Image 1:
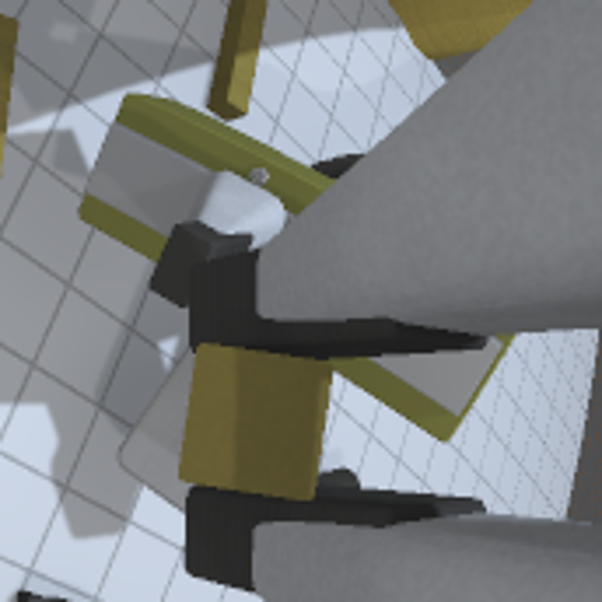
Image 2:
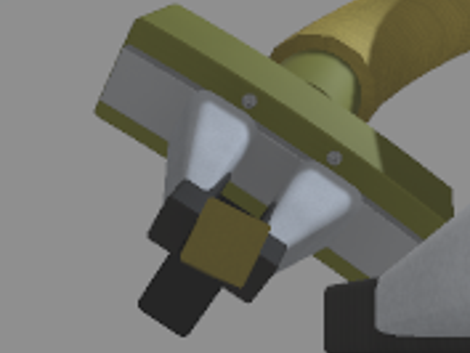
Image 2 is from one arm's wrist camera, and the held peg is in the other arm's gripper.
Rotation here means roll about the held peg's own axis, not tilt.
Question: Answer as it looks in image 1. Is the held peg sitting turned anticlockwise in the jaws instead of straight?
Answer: no

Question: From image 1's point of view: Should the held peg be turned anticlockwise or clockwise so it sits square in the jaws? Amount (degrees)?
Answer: anticlockwise, 8°
